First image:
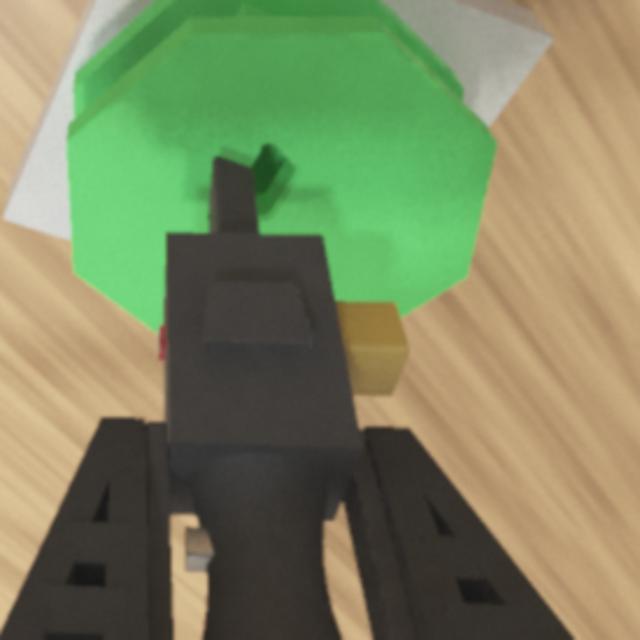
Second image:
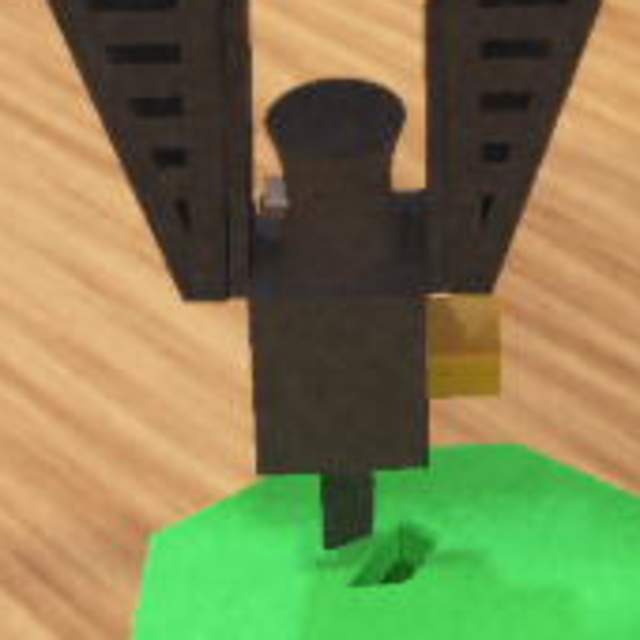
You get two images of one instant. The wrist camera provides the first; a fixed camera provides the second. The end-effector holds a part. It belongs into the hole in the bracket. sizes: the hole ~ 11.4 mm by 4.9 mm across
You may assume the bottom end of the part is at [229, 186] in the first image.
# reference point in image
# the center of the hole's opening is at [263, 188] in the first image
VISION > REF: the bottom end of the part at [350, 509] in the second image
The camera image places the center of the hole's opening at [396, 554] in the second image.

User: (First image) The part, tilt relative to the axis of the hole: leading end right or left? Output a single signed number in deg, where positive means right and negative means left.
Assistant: 3

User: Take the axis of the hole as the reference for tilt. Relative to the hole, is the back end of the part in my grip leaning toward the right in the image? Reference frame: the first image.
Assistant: No

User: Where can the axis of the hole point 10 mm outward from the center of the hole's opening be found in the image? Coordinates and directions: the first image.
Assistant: [276, 250]

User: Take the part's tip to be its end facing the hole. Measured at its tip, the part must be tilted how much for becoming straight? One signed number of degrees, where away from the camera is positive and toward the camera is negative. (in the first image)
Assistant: +13°

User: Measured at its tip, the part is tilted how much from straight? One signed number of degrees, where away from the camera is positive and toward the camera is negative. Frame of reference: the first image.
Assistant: -13°

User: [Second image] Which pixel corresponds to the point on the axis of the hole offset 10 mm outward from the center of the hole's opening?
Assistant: [396, 456]

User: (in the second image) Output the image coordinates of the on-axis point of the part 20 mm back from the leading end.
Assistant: [343, 339]

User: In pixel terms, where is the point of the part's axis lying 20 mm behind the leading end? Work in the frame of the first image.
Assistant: [245, 360]

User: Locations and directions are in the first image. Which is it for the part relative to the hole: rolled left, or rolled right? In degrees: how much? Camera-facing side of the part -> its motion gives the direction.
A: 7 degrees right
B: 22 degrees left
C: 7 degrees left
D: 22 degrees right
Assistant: B

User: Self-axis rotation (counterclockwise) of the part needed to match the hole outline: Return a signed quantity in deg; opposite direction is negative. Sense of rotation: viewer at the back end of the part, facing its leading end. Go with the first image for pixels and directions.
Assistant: -22

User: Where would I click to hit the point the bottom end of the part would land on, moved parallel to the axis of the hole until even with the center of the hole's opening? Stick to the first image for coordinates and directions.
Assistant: [227, 168]

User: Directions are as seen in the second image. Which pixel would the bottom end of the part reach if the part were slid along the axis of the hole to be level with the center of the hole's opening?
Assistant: [350, 540]

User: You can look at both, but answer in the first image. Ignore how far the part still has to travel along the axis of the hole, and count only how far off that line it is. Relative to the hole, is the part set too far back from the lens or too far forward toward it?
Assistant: Too far forward toward the lens, 3.6 mm.

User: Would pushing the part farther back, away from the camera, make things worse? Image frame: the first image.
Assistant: No

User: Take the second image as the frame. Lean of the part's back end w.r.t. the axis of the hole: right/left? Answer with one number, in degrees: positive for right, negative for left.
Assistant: -1
